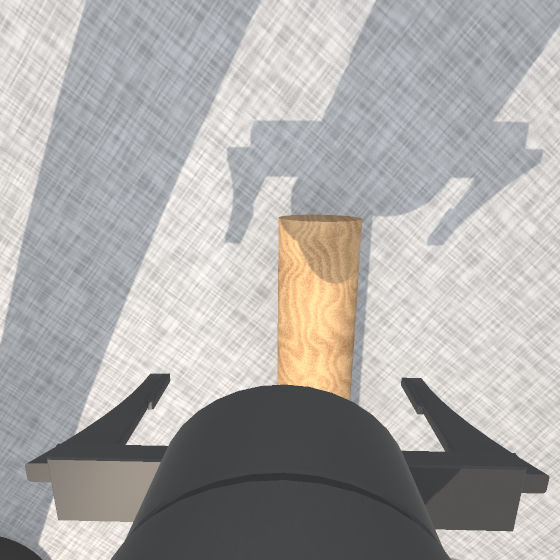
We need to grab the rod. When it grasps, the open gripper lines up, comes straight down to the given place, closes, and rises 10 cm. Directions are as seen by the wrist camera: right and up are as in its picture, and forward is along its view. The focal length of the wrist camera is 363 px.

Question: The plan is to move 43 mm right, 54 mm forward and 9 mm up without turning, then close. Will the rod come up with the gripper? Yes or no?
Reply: Yes

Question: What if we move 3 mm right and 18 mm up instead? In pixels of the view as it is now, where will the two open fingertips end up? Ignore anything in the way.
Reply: [177, 335] and [407, 339]

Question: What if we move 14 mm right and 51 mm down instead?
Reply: [202, 496] and [433, 501]

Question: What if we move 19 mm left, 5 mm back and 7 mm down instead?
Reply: [121, 396] and [358, 401]

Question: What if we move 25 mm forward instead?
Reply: [185, 363] and [383, 366]

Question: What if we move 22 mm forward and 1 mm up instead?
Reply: [184, 363] and [385, 366]

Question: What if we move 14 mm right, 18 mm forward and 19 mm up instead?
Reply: [210, 326] and [417, 329]
